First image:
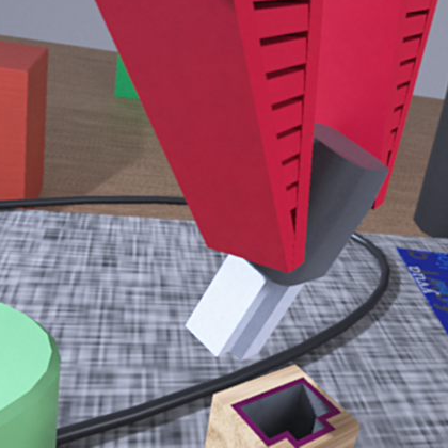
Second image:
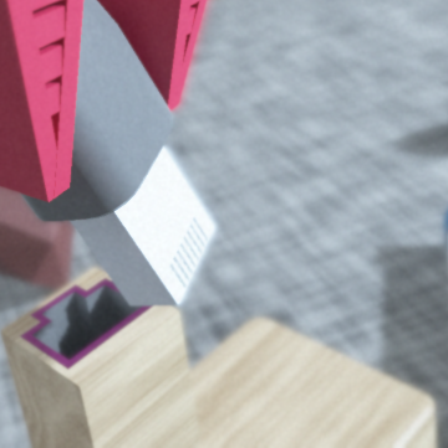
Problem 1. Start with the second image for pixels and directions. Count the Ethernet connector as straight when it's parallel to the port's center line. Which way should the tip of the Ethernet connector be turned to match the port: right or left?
Left

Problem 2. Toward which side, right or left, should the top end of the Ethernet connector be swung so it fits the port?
right

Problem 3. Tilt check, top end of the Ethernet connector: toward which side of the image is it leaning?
Left

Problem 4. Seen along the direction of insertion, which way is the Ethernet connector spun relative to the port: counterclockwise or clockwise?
It's spun counterclockwise.

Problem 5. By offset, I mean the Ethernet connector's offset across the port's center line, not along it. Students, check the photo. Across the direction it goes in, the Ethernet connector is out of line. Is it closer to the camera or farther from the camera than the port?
Closer

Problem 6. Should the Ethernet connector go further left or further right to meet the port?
left

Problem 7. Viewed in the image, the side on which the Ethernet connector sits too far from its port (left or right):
Right

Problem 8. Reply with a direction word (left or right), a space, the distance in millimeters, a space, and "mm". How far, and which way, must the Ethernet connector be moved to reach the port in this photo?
left 11.1 mm
